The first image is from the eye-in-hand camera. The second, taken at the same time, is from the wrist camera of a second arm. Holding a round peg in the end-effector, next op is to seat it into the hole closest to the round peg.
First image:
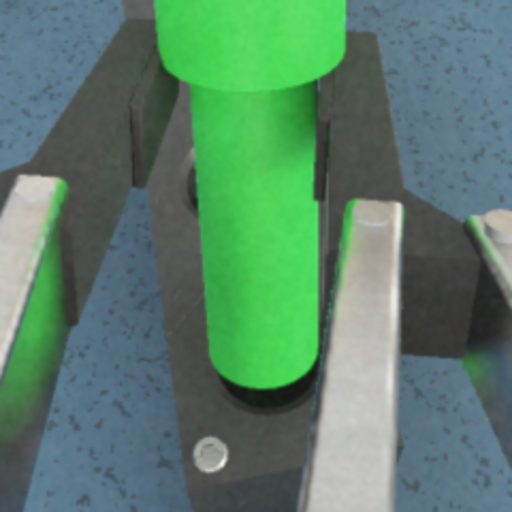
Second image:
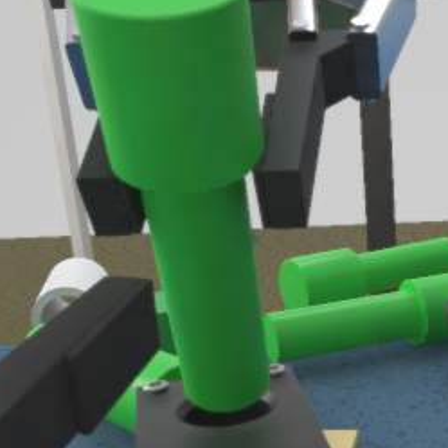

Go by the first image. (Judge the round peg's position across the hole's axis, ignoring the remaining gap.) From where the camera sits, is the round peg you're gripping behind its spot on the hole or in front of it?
In front

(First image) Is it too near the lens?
Yes

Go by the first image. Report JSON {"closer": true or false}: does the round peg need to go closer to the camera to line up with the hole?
{"closer": false}

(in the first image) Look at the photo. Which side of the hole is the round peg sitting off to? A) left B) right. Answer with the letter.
A

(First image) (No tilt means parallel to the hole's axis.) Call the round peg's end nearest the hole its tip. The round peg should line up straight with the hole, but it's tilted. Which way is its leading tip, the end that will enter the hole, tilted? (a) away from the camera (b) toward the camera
b

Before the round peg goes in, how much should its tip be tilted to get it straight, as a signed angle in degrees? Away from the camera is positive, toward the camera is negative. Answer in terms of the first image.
+24.0°

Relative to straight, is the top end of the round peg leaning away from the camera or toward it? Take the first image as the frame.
It leans 24.0 degrees away from the camera.
